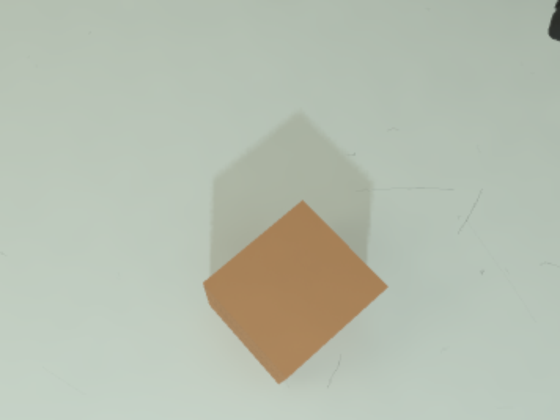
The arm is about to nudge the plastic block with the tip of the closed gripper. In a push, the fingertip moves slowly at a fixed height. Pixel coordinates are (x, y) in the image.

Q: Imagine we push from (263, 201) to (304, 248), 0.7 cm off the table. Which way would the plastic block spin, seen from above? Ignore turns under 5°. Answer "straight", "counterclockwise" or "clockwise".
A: clockwise
